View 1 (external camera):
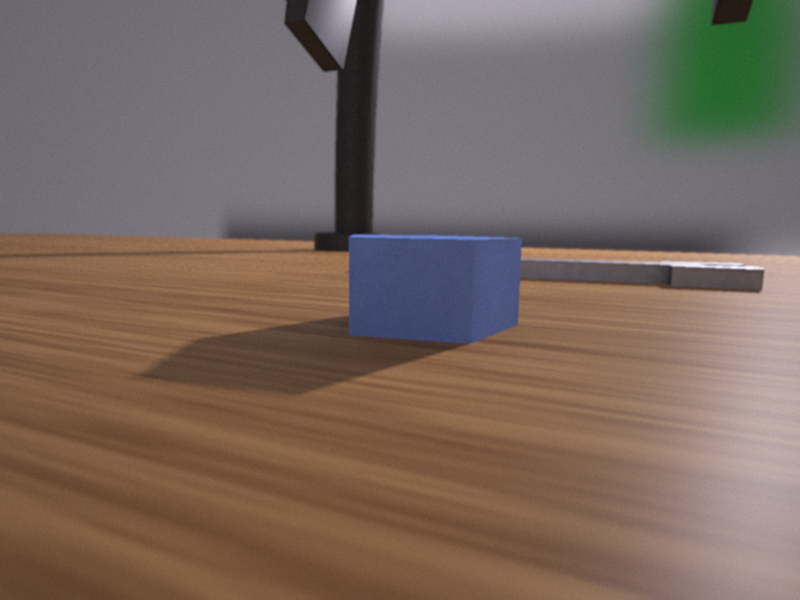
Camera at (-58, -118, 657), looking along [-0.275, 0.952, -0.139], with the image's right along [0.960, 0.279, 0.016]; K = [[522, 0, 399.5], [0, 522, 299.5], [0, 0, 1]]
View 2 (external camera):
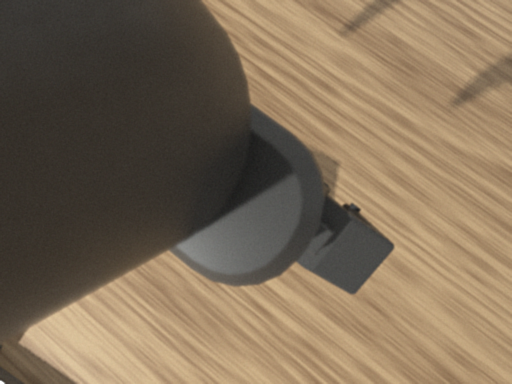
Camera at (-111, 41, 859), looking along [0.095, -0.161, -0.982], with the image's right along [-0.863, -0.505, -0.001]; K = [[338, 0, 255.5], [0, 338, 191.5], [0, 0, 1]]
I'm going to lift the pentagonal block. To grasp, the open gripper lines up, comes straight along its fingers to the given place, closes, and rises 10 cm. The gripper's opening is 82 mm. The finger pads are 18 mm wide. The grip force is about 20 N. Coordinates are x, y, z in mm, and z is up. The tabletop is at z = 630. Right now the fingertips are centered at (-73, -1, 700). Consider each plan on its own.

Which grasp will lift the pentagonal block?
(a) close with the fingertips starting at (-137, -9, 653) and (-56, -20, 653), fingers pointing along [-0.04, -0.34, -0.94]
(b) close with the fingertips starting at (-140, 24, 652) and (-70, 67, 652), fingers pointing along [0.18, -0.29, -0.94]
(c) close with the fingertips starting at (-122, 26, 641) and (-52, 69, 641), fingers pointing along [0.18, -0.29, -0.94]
(c)
